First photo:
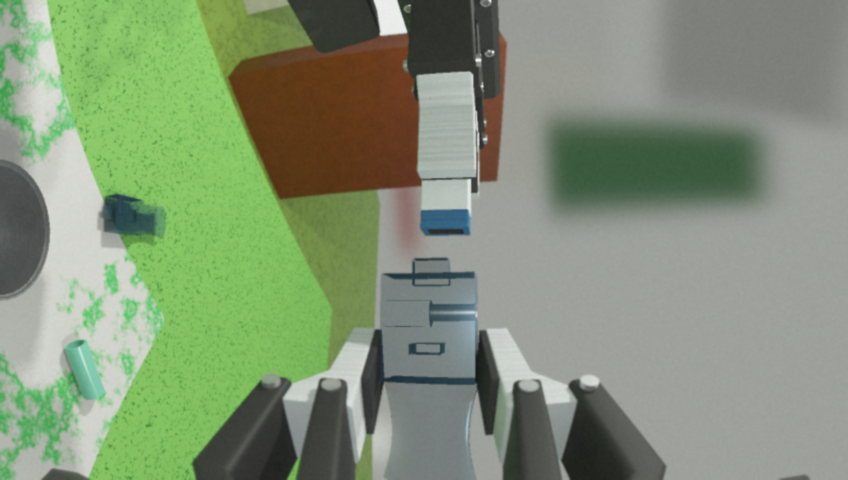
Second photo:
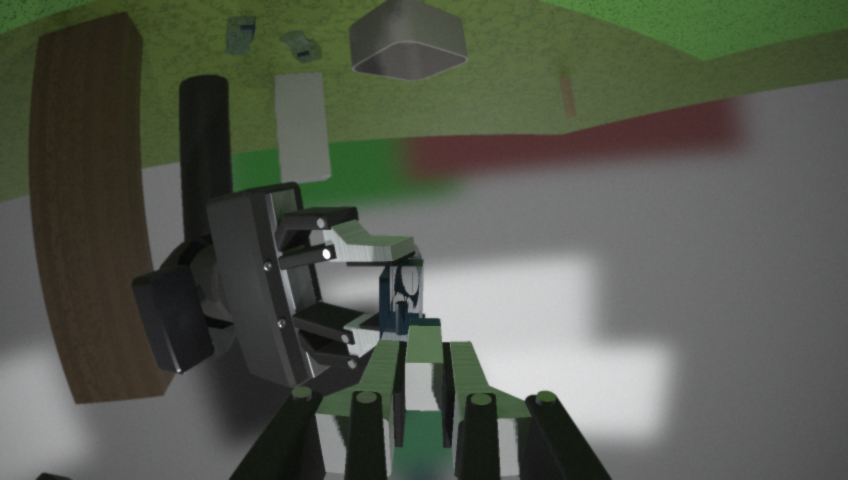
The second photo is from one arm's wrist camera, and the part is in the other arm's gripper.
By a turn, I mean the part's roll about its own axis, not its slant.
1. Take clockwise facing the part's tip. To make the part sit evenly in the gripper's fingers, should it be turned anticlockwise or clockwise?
Anticlockwise
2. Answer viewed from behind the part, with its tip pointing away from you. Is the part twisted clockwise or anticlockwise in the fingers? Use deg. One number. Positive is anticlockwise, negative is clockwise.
10
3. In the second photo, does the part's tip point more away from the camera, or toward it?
Toward
